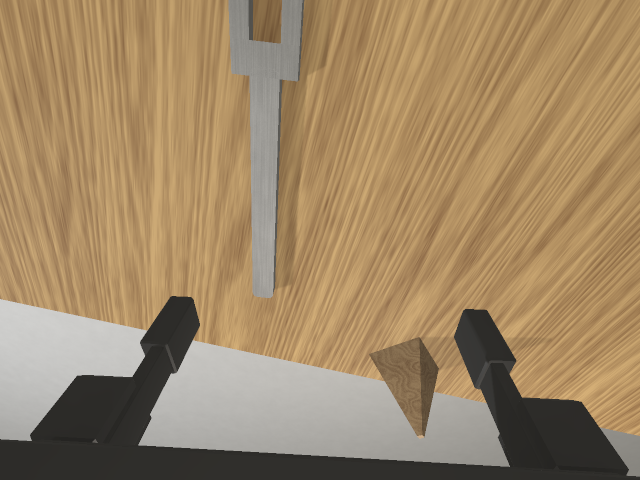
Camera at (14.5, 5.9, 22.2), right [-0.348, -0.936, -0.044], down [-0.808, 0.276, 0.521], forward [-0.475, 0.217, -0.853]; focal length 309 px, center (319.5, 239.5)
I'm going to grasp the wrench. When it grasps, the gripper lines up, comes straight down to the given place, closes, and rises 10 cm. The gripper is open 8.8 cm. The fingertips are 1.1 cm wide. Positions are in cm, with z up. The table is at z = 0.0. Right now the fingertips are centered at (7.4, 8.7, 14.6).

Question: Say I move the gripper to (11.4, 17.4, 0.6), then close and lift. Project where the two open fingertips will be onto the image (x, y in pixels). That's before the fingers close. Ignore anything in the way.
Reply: (141, 162) and (261, 165)

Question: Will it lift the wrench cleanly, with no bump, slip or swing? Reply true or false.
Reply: false

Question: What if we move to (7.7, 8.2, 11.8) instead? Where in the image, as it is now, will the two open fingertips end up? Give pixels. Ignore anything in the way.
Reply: (229, 254) and (446, 263)

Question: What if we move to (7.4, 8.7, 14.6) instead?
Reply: (196, 310) and (457, 322)

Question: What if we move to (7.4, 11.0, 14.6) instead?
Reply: (142, 326) and (389, 337)

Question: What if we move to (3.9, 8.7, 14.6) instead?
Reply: (244, 373) and (470, 384)
